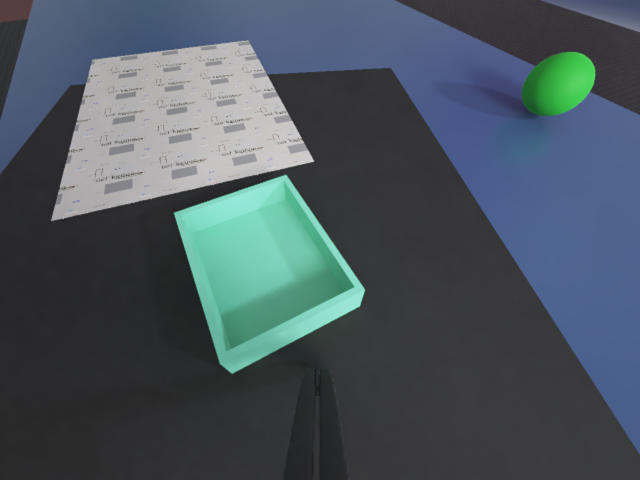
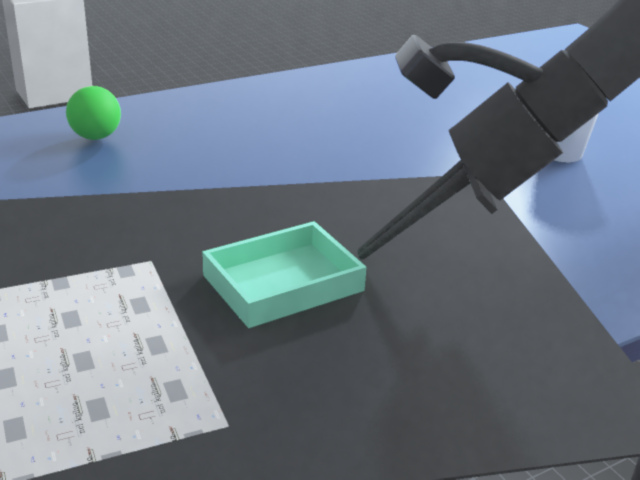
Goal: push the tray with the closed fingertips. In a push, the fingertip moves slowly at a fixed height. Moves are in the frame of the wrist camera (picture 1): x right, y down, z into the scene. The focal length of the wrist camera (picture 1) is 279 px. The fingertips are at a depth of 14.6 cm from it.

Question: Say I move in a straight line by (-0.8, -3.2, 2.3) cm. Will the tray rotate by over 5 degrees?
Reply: Yes.
